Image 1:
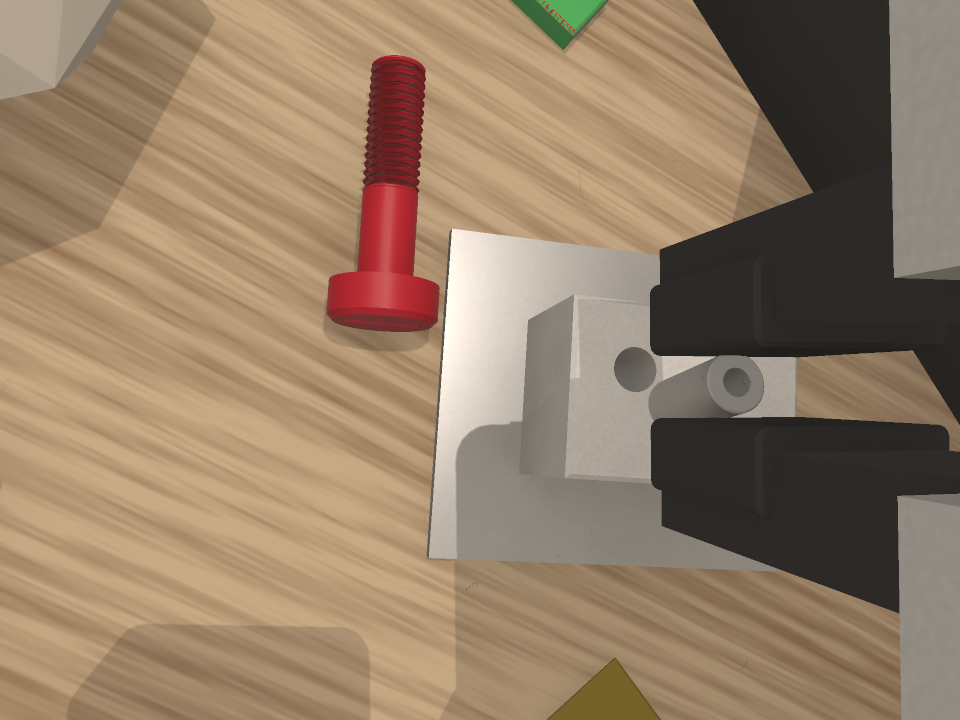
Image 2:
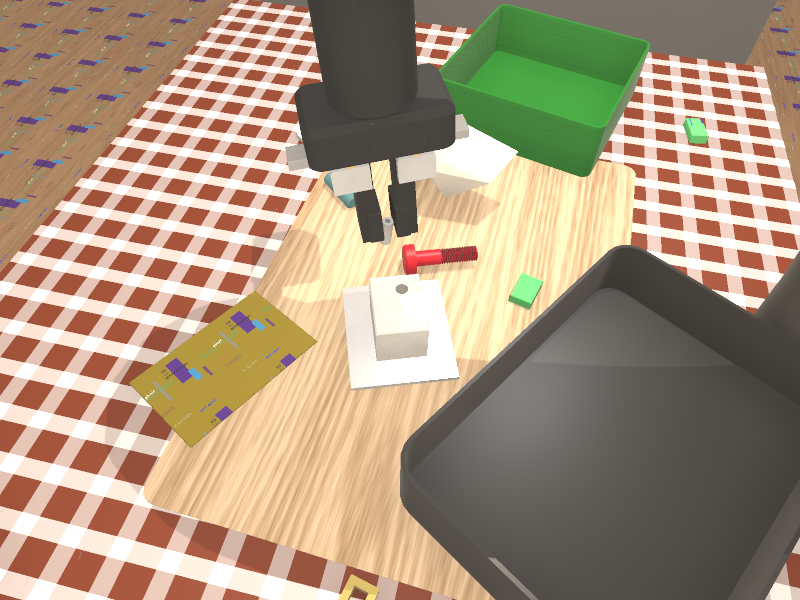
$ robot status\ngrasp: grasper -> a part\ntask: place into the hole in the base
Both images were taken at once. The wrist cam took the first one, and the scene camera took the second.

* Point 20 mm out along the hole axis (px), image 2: [402, 269]
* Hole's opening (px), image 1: [635, 369]
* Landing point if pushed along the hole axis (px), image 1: [581, 417]
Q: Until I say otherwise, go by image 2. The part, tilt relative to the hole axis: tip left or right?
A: Left
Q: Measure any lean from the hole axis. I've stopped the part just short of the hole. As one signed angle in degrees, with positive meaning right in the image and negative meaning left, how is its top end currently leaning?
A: 6°
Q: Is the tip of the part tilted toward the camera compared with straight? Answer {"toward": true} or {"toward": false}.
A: {"toward": true}
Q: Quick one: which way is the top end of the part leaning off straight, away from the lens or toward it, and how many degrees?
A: Away from the lens, 2°
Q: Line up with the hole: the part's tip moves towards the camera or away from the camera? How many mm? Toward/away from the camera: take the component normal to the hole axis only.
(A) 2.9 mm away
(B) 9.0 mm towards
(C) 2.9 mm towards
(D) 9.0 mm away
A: B
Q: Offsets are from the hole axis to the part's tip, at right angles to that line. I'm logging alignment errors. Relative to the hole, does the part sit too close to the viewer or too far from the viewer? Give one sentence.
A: It sits too far from the viewer.
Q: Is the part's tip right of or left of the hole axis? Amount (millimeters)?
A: Left, 11.0 mm
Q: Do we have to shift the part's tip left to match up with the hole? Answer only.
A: No
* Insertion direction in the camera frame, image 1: [-0.23, 0.11, 0.97]
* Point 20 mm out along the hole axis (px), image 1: [685, 357]
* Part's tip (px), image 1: [673, 405]
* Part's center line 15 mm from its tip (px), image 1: [727, 385]
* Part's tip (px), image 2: [385, 240]
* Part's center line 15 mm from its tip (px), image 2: [387, 223]
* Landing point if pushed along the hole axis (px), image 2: [385, 278]
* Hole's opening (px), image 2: [401, 288]
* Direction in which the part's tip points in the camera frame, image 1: [-0.22, 0.22, 0.95]
